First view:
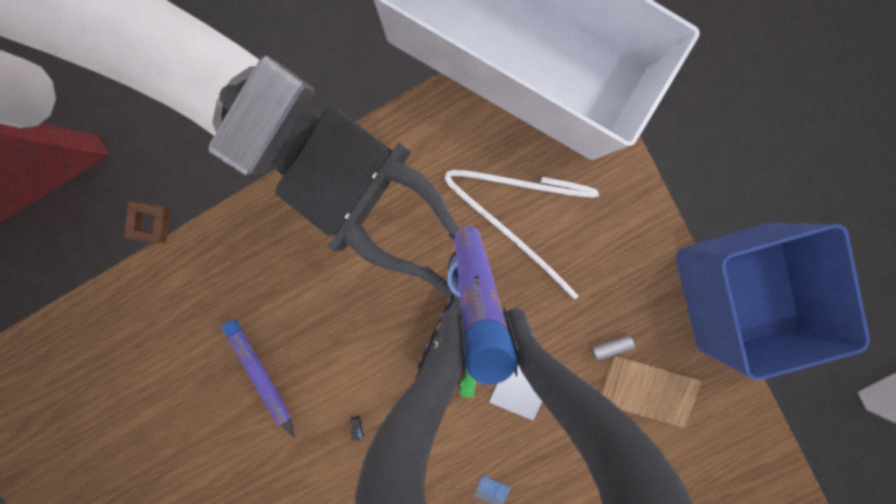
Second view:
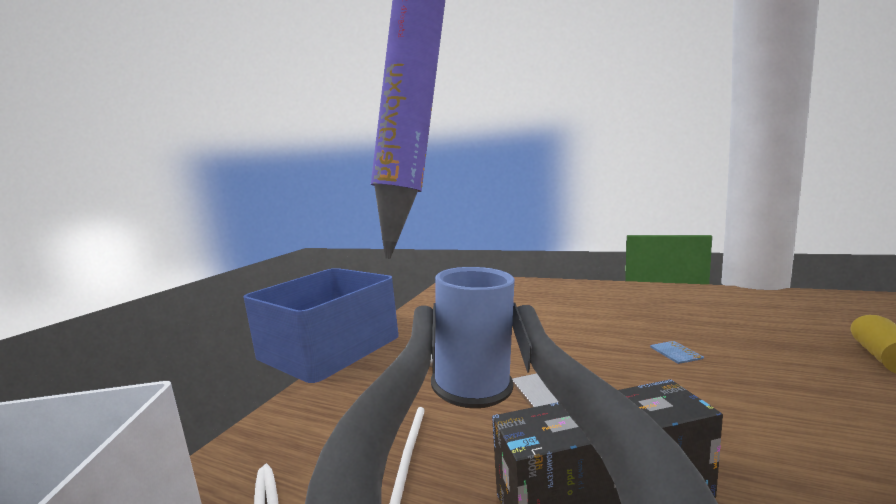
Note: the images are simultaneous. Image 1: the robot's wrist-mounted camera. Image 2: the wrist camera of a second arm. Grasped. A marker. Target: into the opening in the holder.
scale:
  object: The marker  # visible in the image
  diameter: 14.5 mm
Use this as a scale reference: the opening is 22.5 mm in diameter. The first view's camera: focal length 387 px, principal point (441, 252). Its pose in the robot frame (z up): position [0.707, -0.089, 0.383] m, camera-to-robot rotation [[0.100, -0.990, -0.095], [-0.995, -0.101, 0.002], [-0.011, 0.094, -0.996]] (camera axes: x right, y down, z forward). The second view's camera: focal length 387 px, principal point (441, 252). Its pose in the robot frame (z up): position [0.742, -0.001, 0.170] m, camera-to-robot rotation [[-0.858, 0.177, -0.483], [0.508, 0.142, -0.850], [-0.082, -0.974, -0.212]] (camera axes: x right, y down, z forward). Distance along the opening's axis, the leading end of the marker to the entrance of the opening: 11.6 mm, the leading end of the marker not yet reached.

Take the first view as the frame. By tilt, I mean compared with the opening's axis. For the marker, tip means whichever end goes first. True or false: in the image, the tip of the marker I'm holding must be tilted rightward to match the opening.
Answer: True
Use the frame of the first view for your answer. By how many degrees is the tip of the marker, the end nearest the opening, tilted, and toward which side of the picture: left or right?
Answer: 4° to the left
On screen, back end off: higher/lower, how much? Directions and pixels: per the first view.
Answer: Lower, 11°
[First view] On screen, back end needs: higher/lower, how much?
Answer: Higher, 11°
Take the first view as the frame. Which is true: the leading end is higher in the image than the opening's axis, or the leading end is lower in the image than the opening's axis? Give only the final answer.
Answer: higher
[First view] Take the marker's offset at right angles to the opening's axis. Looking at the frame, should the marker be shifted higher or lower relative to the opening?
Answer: Lower
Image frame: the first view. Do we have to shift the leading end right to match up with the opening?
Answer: yes
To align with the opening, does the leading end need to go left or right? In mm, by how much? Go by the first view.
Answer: right, 2 mm
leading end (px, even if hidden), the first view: (466, 227)
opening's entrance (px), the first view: (468, 279)
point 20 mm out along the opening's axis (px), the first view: (468, 286)
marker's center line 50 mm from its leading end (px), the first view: (471, 257)
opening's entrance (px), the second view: (474, 276)
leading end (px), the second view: (387, 258)
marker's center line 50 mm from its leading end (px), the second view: (409, 82)
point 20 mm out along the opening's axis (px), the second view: (476, 219)
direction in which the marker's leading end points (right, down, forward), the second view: [-0.13, 0.99, 0.05]
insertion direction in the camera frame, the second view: [-0.01, 0.98, 0.22]
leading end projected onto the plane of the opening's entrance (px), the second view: (388, 296)
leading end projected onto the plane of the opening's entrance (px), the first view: (466, 226)
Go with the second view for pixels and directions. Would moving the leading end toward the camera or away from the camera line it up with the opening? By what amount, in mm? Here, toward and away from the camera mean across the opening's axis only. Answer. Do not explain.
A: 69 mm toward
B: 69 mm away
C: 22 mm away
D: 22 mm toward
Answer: C
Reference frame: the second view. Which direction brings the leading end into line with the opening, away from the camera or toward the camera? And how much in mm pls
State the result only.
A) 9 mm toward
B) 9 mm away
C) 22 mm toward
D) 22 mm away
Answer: D
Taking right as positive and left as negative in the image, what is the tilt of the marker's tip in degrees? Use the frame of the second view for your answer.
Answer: -7°
